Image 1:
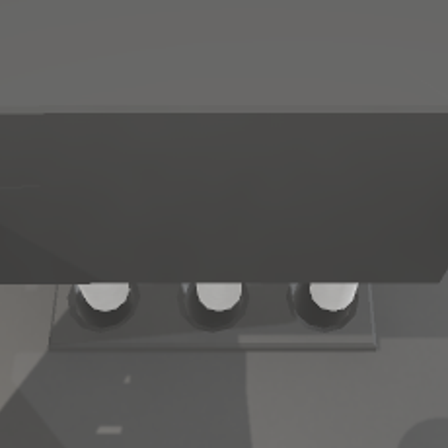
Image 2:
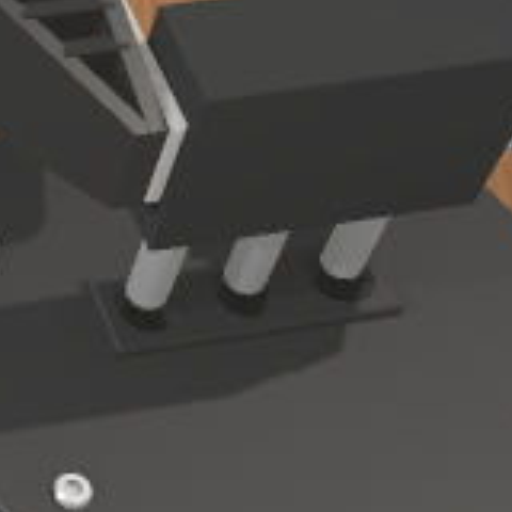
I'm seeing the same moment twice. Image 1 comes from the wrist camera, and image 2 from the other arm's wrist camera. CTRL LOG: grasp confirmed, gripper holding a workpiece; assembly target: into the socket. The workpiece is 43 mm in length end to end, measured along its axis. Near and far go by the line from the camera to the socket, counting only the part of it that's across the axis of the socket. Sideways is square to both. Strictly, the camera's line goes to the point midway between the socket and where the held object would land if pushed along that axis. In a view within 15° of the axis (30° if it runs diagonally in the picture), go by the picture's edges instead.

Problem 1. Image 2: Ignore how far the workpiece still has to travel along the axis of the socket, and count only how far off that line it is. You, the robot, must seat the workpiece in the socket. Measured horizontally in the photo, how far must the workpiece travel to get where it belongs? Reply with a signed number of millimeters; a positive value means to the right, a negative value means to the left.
+1 mm

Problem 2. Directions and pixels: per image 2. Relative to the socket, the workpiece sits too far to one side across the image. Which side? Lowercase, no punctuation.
left
